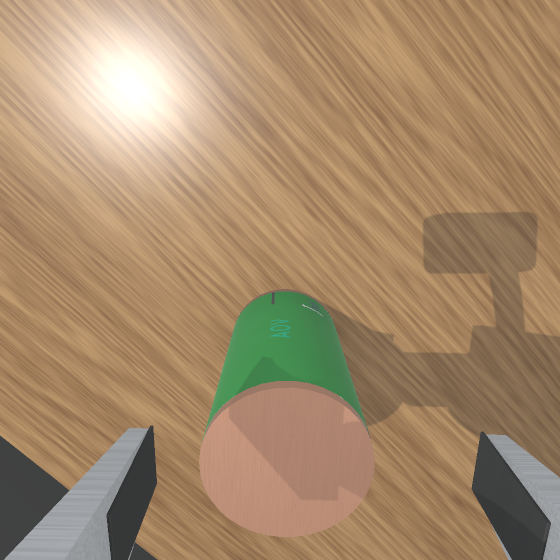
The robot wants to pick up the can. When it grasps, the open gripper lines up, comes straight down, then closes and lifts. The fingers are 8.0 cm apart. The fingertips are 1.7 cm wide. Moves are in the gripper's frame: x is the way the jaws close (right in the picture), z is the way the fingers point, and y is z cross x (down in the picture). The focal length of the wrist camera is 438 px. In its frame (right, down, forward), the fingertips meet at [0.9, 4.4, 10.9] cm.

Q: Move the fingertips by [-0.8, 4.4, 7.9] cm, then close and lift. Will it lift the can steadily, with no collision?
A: Yes.

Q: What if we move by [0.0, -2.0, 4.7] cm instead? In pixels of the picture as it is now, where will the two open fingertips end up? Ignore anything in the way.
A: [190, 313] and [425, 318]

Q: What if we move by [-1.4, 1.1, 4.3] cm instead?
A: [151, 402] and [379, 406]

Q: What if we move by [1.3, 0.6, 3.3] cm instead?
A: [223, 404] and [467, 408]

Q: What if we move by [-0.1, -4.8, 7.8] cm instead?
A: [200, 219] and [404, 223]
